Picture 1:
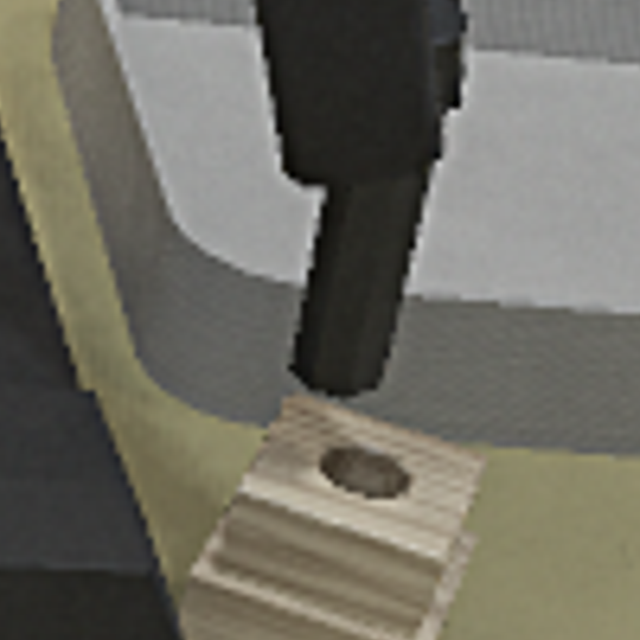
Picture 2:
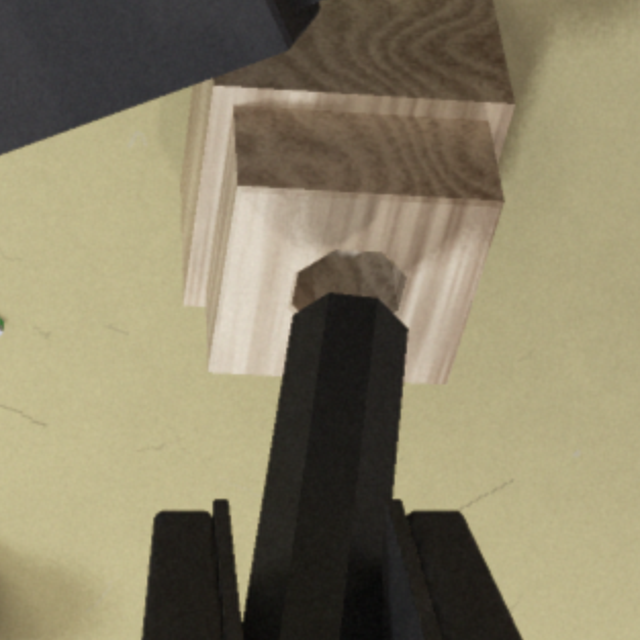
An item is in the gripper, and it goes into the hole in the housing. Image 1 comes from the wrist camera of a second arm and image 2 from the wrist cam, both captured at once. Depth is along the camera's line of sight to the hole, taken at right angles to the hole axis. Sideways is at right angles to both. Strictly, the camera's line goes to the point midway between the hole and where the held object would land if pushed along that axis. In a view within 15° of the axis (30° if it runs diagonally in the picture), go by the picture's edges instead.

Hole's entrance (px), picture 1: (366, 470)
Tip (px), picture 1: (337, 370)
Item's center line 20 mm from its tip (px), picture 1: (370, 215)
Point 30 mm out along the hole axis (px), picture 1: (449, 227)
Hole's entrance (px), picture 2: (349, 294)
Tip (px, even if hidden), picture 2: (348, 335)
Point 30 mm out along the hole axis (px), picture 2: (377, 551)
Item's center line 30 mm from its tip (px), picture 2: (314, 599)
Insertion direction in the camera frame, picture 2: [0.00, -0.78, 0.63]
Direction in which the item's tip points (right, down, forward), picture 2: [0.17, -0.72, 0.68]
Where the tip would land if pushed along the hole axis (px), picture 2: (338, 242)
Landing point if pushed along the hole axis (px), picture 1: (308, 461)

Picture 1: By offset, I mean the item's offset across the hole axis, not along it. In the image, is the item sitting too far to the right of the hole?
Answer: No

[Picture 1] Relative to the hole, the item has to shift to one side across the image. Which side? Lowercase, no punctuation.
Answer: right

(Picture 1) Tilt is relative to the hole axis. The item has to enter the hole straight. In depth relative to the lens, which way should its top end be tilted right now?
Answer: Away from the lens

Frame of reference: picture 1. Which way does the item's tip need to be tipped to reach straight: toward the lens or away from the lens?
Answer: Toward the lens, by 9.6°.

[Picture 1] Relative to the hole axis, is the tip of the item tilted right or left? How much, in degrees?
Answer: Right, 4.4 degrees
